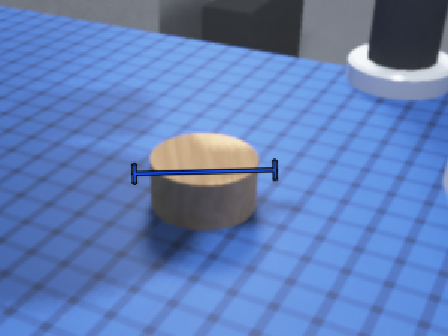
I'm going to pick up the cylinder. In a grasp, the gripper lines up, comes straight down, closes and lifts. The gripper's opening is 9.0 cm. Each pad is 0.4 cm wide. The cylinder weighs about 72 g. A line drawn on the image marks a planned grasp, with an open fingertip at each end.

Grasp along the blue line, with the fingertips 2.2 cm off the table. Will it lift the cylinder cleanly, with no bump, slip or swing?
Yes.
